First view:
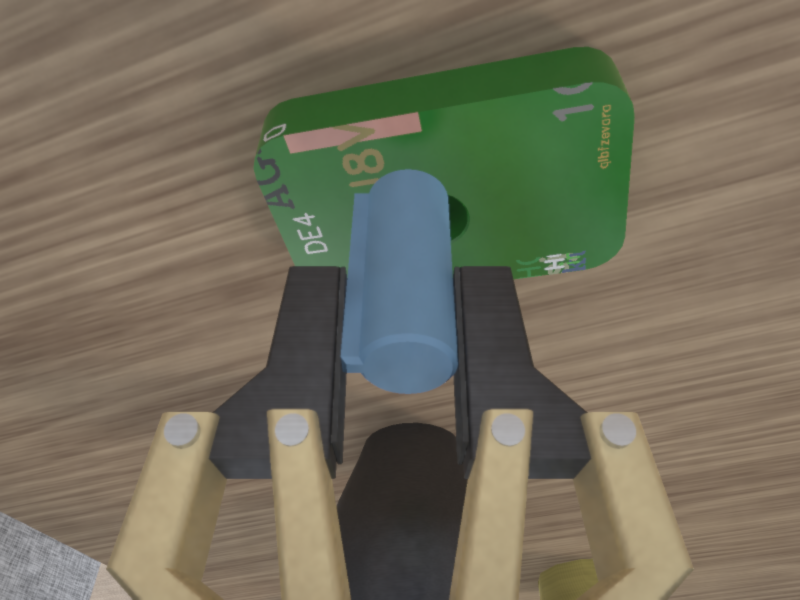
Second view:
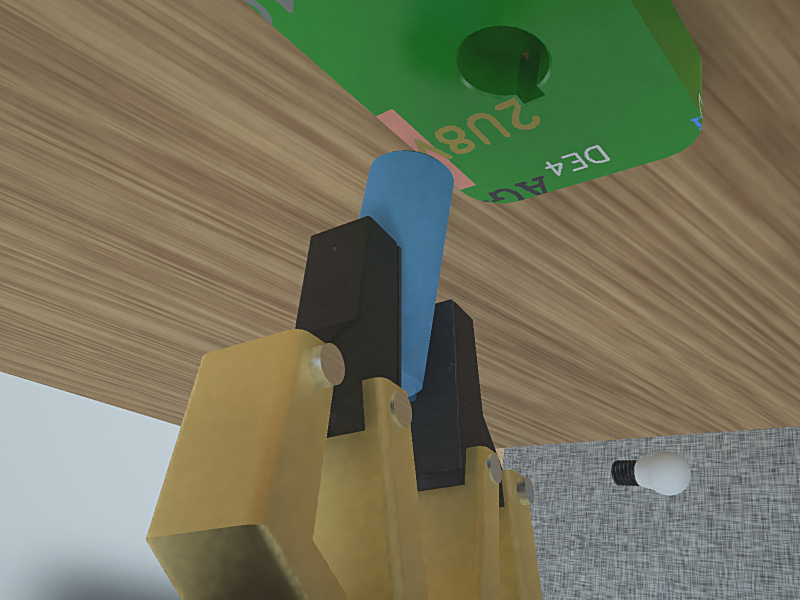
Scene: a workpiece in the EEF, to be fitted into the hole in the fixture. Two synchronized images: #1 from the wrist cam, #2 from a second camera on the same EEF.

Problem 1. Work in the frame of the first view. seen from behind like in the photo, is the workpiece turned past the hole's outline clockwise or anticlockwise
clockwise
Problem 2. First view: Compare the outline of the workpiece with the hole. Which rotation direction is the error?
Clockwise
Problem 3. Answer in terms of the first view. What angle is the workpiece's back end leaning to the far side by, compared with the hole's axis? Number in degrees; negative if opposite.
1
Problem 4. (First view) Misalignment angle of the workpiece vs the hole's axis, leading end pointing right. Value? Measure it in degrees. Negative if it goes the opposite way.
0
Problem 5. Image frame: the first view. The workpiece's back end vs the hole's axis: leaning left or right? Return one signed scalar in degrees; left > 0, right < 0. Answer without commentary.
0
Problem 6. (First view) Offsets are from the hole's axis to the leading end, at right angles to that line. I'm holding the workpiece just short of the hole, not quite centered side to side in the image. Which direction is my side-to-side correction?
Rightward.
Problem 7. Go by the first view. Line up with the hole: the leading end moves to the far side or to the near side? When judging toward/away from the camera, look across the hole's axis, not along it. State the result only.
far side
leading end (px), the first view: [408, 199]
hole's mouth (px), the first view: [433, 221]
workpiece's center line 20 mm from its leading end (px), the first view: [407, 275]
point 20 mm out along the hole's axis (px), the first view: [436, 286]
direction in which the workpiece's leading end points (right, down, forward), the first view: [0.01, -0.75, 0.66]
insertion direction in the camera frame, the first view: [0.00, -0.74, 0.67]
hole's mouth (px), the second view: [502, 64]
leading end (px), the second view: [412, 174]
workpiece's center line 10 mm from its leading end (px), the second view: [403, 221]
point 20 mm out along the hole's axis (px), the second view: [487, 162]
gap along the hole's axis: 14.2 mm
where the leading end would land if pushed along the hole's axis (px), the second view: [425, 111]
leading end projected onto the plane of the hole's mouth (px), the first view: [407, 154]
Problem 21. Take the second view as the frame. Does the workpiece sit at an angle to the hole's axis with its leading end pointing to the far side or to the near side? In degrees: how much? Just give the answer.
0 degrees
